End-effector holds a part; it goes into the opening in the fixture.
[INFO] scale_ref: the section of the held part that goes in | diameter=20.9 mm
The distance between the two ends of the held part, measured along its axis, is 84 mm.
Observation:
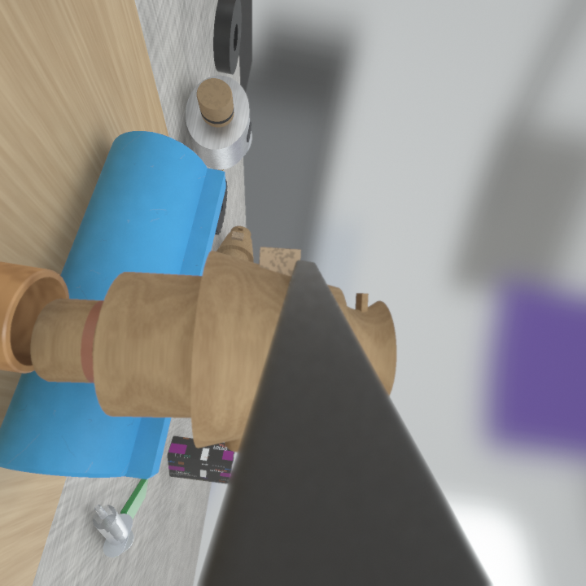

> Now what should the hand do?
Tilt the part's tail end 7 degrees toward the bottom of the picture, pivoting on its tip. Shift the part 4 mm toward the top of the picture and 5 mm to the near side. Then push it straight in.
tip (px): [54, 339]
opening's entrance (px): [41, 320]
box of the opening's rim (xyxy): [10, 277, 66, 365]
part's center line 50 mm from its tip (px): [252, 347]
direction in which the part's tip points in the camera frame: [-0.99, -0.05, -0.10]
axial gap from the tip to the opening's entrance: 1 mm
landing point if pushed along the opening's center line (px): [48, 338]
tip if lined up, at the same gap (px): [47, 321]
